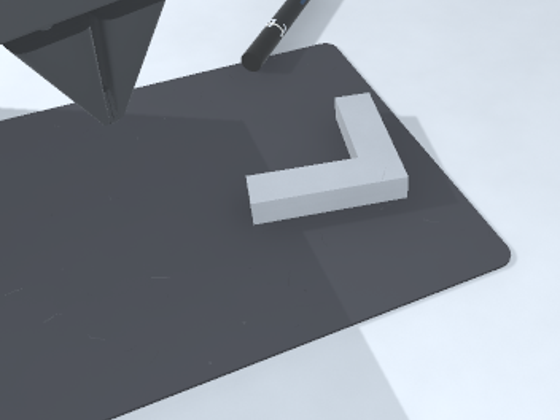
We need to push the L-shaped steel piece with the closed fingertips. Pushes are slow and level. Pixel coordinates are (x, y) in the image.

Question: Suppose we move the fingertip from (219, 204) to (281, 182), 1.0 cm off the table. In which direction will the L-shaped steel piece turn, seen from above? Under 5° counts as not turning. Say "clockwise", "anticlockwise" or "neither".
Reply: neither
